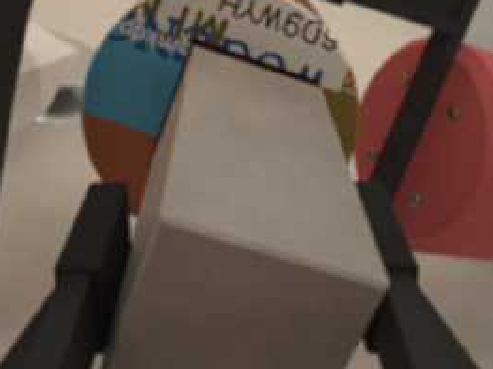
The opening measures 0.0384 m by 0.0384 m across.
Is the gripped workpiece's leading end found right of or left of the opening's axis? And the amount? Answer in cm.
0.03 cm right
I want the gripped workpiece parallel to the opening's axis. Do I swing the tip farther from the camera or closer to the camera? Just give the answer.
farther
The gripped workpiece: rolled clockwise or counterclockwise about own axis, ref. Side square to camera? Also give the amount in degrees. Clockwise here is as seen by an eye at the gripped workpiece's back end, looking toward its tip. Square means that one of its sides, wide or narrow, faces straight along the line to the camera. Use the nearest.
20 degrees clockwise
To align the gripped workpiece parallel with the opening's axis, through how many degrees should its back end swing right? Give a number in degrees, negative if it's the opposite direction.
-1
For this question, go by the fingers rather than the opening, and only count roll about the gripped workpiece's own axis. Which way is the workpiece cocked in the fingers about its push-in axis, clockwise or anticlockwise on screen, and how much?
clockwise, 20°
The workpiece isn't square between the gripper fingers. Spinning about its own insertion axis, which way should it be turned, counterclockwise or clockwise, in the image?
counterclockwise
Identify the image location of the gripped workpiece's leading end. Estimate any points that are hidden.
(235, 123)
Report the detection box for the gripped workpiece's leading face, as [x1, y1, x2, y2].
[155, 47, 317, 194]
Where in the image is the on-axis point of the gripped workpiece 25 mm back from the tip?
(235, 175)
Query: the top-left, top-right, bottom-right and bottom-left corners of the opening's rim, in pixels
(192, 36), (320, 81), (273, 199), (150, 157)
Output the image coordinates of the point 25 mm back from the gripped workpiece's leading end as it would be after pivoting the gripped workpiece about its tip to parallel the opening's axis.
(234, 166)
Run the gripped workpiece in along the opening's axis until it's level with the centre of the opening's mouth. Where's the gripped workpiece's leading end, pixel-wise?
(235, 119)
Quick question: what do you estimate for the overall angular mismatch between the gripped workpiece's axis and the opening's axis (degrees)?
6
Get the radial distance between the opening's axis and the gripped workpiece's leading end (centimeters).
0.03
